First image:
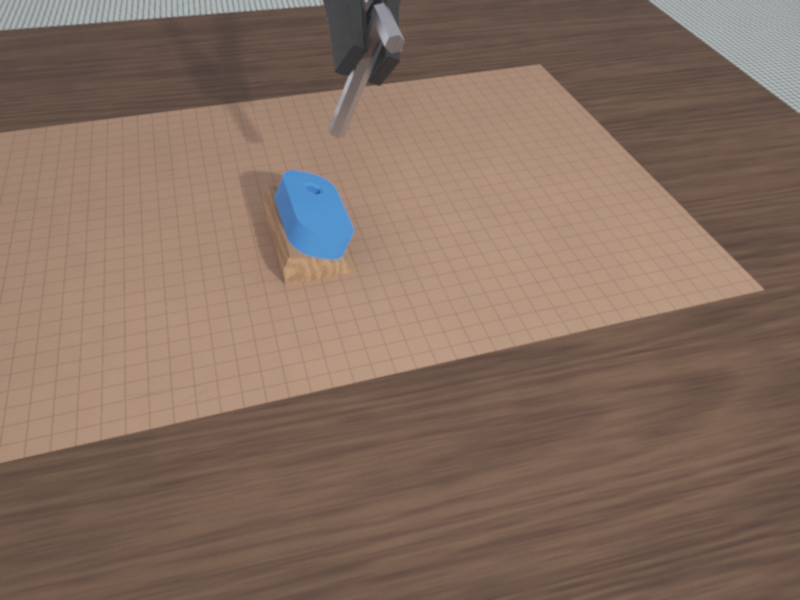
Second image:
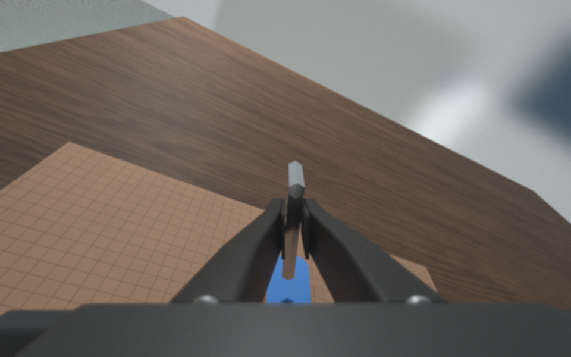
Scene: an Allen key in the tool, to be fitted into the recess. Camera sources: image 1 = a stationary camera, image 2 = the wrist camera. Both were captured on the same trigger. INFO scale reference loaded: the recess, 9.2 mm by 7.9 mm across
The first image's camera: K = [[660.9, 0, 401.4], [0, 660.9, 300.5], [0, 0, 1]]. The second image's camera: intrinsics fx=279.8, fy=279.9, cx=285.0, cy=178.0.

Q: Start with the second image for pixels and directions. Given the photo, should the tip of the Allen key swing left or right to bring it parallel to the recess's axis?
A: Right
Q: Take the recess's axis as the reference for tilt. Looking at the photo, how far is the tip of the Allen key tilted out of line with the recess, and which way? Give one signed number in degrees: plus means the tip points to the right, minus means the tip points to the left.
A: -4°
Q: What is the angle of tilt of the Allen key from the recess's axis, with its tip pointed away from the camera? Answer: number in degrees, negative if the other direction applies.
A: -8
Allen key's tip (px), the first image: (336, 133)
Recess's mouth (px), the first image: (313, 188)
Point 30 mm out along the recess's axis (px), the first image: (333, 139)
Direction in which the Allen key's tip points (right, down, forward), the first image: [-0.39, 0.64, 0.66]
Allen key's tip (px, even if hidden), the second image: (287, 275)
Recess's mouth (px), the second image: (287, 305)
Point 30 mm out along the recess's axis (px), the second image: (287, 278)
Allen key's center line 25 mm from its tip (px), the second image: (290, 244)
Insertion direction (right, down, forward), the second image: [0.00, 0.82, 0.58]
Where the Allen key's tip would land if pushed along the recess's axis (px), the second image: (287, 305)
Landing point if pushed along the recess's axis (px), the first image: (313, 188)
